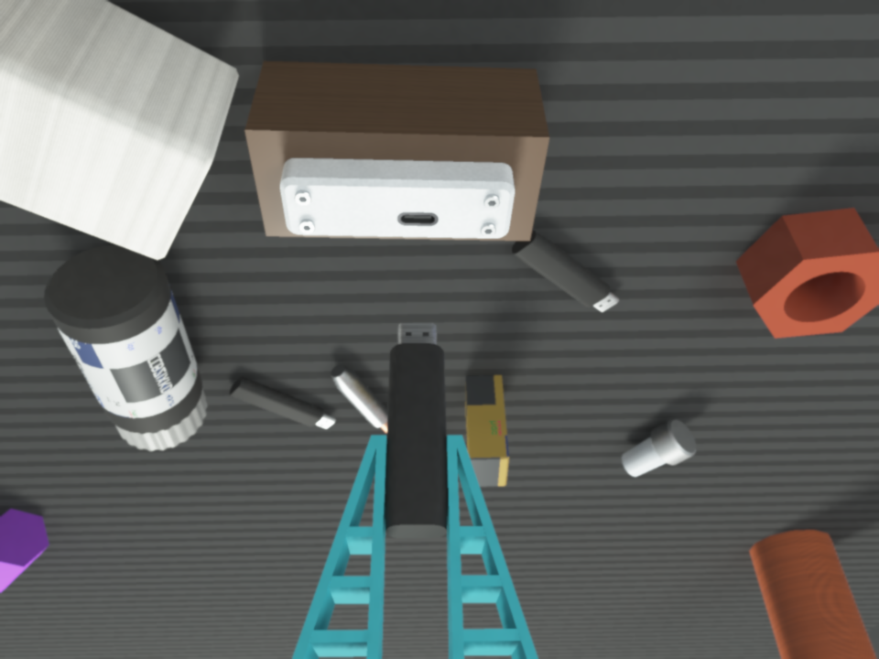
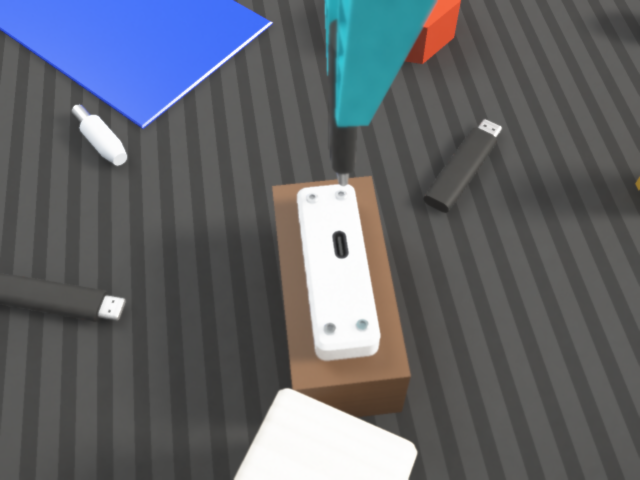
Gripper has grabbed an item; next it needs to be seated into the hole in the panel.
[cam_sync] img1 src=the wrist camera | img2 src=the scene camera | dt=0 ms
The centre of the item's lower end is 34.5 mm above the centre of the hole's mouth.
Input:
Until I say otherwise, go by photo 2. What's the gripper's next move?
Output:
It's lined up and straight, so guide it straight in.
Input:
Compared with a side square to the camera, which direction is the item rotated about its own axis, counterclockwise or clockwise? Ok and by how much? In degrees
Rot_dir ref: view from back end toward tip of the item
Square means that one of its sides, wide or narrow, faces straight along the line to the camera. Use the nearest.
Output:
Counterclockwise, 9.2 degrees
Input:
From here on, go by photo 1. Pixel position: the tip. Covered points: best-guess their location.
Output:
(417, 325)
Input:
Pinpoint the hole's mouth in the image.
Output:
(417, 219)
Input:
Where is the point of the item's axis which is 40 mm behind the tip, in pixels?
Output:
(416, 496)
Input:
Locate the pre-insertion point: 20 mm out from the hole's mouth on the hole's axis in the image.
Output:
(417, 277)
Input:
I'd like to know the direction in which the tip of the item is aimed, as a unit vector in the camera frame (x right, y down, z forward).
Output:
[-0.02, -0.77, 0.64]
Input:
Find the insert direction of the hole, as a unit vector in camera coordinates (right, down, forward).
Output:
[-0.02, -0.77, 0.64]
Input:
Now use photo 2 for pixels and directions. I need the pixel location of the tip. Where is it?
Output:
(341, 174)
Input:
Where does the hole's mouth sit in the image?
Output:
(340, 244)
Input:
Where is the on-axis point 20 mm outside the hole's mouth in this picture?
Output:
(341, 206)
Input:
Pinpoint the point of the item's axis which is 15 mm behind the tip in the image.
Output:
(342, 136)
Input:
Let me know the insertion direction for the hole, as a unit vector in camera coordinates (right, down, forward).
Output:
[0.01, 0.53, 0.85]
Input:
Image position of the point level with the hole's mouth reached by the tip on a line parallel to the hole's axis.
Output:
(340, 244)
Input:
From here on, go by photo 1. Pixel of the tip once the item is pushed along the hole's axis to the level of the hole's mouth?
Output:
(417, 219)
